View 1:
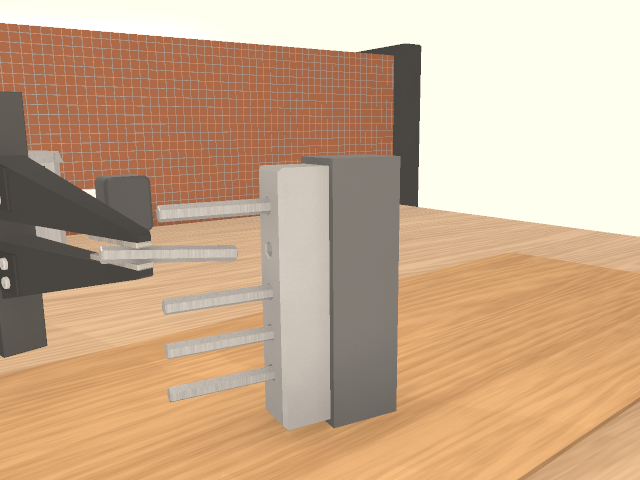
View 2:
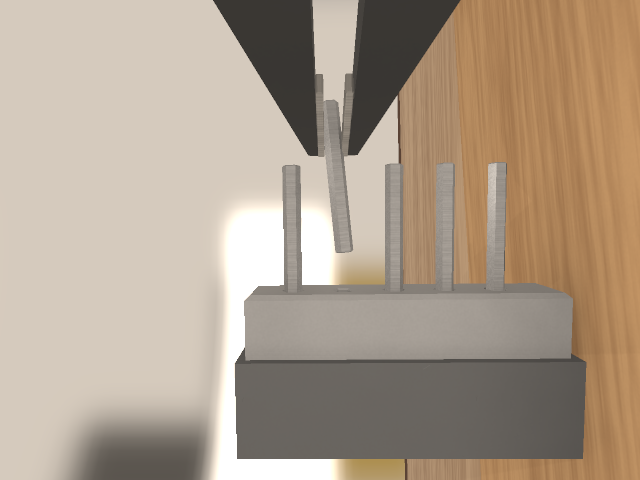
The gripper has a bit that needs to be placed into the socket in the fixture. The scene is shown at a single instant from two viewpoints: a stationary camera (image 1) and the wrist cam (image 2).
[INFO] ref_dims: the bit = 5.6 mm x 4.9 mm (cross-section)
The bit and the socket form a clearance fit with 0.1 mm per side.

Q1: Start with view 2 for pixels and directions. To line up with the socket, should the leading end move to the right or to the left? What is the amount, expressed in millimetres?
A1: left, 0.4 mm
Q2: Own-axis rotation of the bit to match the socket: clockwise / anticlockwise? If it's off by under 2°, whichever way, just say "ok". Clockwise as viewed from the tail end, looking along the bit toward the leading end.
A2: clockwise
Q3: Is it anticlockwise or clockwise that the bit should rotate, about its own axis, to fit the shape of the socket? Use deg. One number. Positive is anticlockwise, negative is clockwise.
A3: -9.6
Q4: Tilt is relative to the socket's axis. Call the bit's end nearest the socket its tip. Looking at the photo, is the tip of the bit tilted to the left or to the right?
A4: To the right.
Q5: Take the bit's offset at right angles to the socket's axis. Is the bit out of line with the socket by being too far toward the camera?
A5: Yes
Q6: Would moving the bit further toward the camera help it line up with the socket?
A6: No
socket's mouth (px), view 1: x=268, y=249
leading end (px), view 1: x=235, y=253
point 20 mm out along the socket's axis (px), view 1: x=215, y=255
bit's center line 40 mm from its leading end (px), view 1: x=117, y=254
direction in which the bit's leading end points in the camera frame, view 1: [0.88, -0.01, 0.48]
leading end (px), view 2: x=344, y=252
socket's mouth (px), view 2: x=343, y=290
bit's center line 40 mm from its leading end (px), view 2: x=330, y=120
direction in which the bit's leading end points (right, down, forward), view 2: [0.11, 0.99, 0.06]
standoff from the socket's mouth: 12.0 mm
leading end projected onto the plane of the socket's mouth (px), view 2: x=344, y=290
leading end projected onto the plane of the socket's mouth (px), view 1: x=266, y=249
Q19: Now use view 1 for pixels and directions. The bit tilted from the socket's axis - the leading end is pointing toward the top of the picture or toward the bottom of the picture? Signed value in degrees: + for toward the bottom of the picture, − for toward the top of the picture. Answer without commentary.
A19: 5.3
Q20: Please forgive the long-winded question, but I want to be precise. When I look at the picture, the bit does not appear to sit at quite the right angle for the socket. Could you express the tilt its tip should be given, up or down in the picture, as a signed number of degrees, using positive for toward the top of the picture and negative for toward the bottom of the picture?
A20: +5.3°
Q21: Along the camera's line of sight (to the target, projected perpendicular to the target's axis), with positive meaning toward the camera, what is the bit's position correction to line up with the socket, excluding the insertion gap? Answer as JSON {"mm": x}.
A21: {"mm": 1.4}
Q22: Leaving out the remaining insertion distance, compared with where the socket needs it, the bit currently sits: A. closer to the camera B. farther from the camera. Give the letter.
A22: B
